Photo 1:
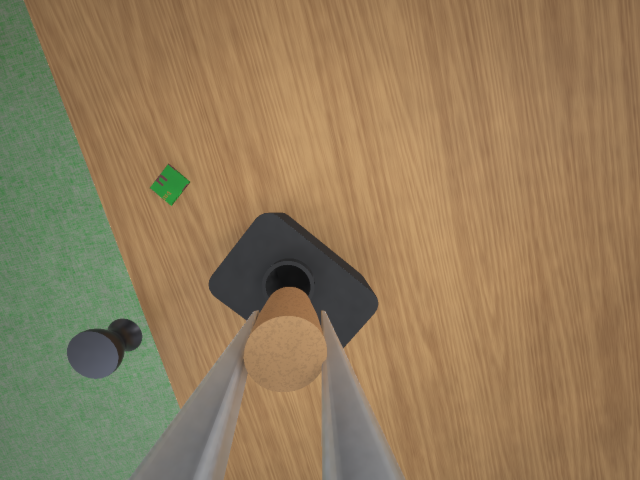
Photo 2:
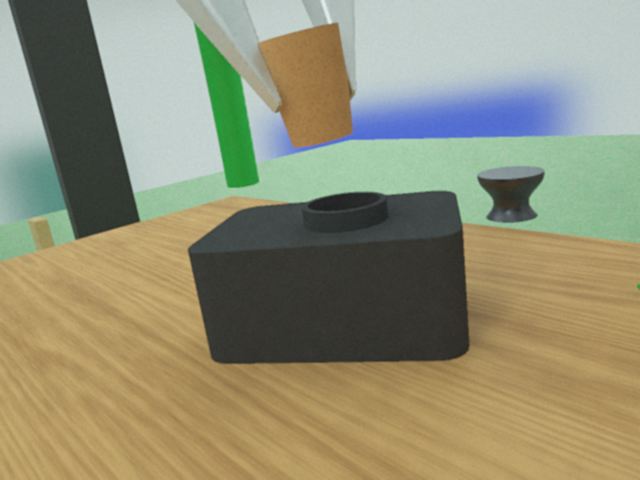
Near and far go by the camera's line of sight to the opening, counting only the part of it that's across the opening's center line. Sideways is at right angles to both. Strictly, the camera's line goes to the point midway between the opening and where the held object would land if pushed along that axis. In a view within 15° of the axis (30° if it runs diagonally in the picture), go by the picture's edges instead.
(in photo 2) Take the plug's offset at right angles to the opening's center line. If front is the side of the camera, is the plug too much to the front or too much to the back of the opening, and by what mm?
Too much to the back, 1.1 mm.
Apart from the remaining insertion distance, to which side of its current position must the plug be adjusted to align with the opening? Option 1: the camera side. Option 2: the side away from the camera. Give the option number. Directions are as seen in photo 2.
1
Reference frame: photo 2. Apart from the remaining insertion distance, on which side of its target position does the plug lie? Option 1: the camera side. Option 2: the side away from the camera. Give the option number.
2
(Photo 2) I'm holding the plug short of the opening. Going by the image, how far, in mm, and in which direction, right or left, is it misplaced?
5.5 mm, left
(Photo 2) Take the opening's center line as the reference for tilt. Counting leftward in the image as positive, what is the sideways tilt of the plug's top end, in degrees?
6°
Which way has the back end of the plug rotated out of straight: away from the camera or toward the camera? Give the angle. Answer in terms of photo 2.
Toward the camera, 3°
